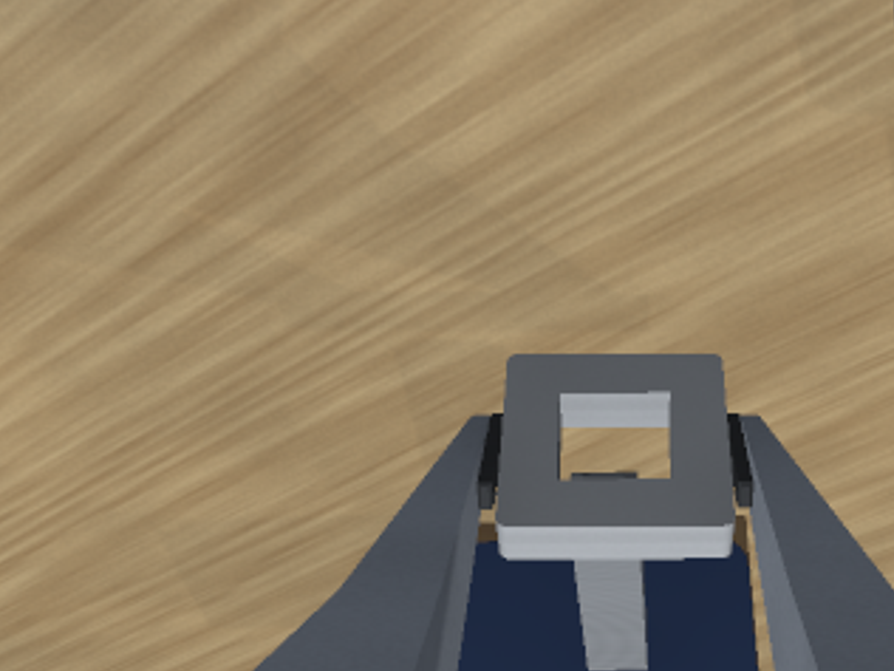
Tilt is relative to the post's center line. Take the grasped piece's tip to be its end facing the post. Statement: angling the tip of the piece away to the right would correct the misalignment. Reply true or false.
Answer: true
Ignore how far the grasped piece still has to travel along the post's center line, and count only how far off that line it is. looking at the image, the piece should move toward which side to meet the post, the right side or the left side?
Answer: the left side
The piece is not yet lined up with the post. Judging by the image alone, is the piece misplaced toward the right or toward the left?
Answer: Toward the right
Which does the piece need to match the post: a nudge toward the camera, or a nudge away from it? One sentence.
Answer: It needs a nudge toward the camera.
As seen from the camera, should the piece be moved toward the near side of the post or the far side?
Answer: near
